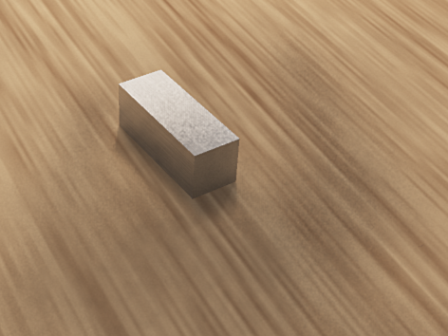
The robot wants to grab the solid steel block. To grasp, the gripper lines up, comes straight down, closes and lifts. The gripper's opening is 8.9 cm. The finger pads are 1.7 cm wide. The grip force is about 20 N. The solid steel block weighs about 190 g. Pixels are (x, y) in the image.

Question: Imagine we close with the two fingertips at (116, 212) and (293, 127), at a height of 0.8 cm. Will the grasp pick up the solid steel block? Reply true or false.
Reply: true
